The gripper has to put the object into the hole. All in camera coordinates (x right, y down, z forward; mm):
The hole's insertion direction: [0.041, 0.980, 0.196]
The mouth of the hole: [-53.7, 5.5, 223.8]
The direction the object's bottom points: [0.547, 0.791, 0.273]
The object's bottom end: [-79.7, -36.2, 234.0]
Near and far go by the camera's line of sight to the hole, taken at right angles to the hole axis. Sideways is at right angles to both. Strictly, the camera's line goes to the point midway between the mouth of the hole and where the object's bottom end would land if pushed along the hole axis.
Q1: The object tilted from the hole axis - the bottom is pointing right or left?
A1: right
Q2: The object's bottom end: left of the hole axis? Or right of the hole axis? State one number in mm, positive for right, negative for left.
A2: -18.2
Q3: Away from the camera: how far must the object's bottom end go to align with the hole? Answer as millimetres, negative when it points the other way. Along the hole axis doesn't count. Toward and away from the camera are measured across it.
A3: -24.4
